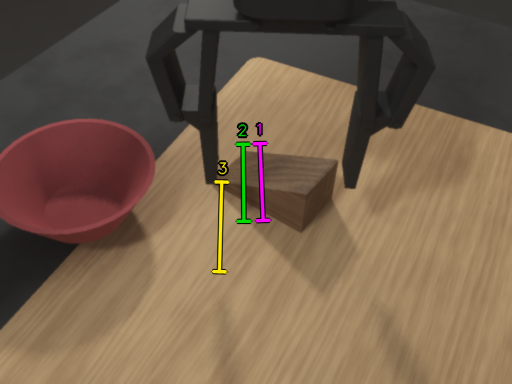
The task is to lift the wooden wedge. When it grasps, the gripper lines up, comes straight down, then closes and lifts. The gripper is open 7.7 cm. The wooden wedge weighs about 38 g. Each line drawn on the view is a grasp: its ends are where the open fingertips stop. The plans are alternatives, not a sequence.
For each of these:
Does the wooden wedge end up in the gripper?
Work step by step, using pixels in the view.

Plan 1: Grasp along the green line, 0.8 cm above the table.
Open fingertips: (243, 144) and (243, 221)
Way in: clear.
The fingers overlap it by 1.5 cm from their tips.
They meet a corner or a slope.
That's too steep for friction to hold.
Answer: No.

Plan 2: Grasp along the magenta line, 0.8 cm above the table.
Open fingertips: (259, 143) and (263, 220)
Way in: clear.
The fingers overlap it by 2.2 cm from their tips.
They meet a corner or a slope.
That's too steep for friction to hold.
Answer: No.
